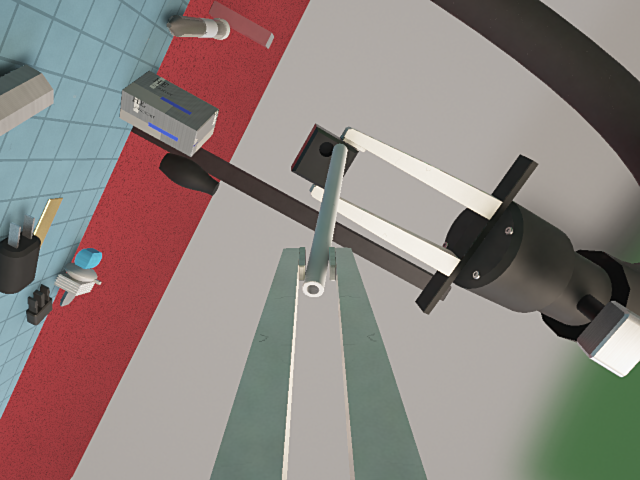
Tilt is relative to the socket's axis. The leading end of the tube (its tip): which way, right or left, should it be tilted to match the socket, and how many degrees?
Left, 10.0°

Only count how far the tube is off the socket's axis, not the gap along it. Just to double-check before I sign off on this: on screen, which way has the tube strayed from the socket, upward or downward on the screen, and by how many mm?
Upward, 2.0 mm

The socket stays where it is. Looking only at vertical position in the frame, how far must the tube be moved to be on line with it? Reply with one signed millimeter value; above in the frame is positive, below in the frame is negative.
-2.0 mm

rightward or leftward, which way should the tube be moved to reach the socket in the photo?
leftward

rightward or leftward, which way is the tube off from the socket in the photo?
rightward

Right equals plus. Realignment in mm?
-5.8 mm

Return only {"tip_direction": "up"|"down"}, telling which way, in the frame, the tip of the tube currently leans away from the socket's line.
{"tip_direction": "up"}
